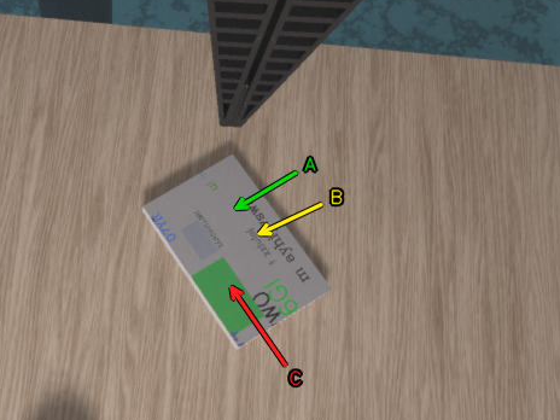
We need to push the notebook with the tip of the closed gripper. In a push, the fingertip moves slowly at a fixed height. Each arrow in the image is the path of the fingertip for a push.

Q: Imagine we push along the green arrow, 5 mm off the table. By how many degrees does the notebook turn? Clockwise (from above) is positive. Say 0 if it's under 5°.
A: -16

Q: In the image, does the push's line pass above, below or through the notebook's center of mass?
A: Above it
